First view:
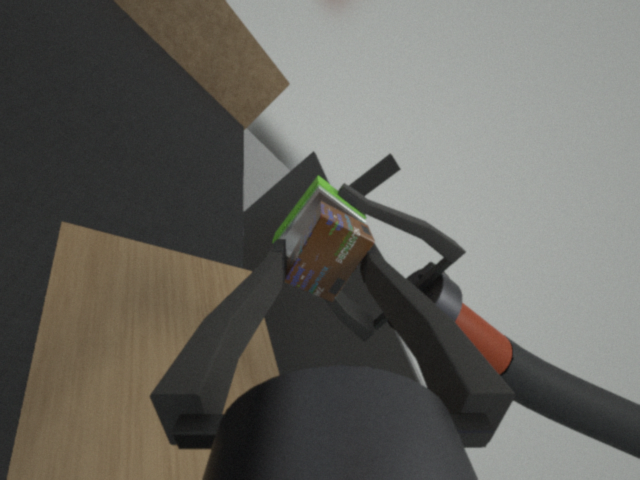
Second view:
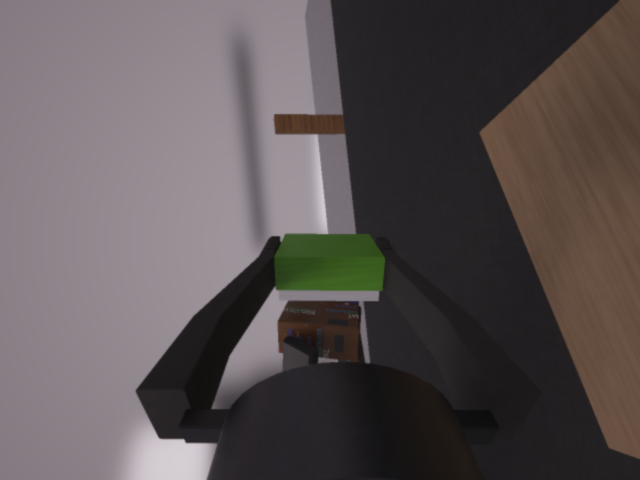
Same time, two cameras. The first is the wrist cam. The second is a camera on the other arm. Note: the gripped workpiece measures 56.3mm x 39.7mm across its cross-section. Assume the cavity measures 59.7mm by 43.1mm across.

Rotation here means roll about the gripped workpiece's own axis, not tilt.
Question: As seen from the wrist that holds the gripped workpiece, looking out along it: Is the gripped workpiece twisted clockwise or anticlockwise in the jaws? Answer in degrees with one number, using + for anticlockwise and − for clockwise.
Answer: -27
